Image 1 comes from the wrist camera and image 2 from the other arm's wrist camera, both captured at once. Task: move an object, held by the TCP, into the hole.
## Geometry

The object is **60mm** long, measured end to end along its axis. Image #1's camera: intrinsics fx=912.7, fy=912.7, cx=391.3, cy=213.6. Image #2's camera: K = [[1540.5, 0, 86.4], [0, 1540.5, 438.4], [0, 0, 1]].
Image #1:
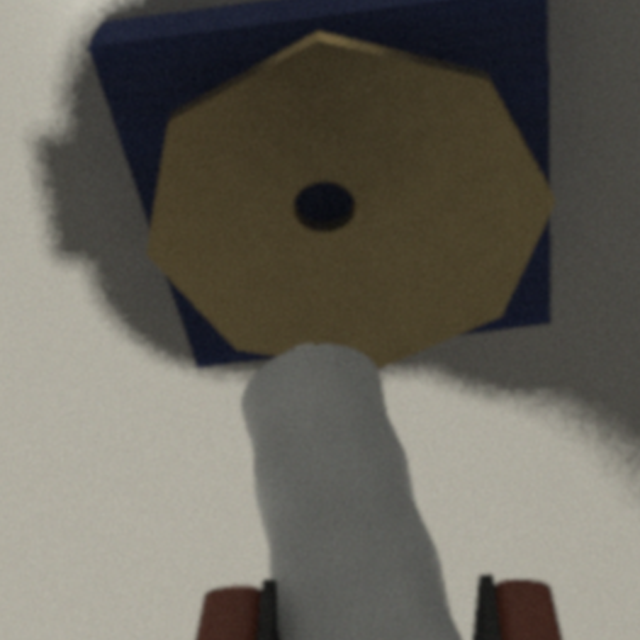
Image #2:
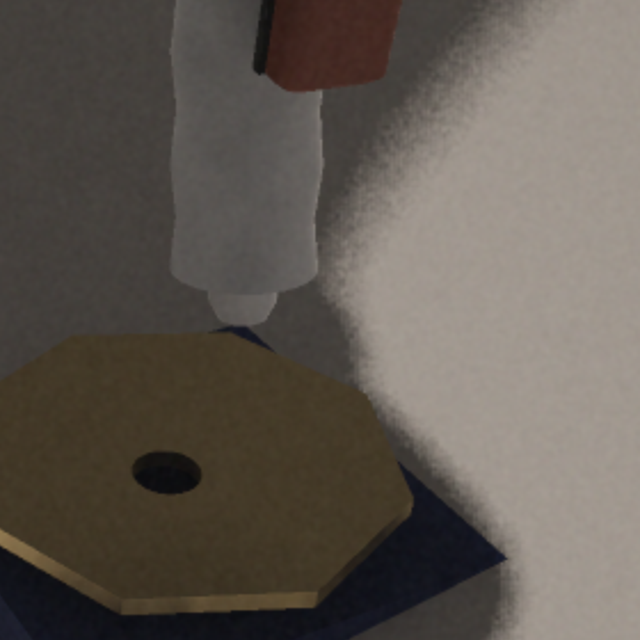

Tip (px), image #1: (304, 361)
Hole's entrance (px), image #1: (324, 207)
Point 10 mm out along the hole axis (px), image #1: (325, 253)
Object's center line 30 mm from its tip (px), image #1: (357, 585)
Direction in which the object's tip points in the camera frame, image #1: [-0.24, -0.58, 0.78]
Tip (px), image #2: (242, 316)
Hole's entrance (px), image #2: (166, 472)
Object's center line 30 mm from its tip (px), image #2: (249, 48)
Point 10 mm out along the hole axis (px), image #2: (173, 405)
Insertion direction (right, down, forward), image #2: [-0.05, 0.80, 0.60]
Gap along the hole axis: 23 mm
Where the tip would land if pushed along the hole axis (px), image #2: (221, 476)
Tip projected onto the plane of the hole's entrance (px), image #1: (305, 242)

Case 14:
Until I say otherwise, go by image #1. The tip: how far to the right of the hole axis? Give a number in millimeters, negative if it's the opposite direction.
-3

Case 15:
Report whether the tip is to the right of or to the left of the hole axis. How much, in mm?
Left, 3 mm

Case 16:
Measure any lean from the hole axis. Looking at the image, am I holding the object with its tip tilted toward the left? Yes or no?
Yes

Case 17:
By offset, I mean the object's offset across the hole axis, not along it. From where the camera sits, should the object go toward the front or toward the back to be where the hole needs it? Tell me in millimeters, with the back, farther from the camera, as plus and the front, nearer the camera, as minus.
-6 mm

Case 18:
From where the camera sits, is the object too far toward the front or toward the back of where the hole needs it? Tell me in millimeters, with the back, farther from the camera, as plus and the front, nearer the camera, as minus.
+6 mm
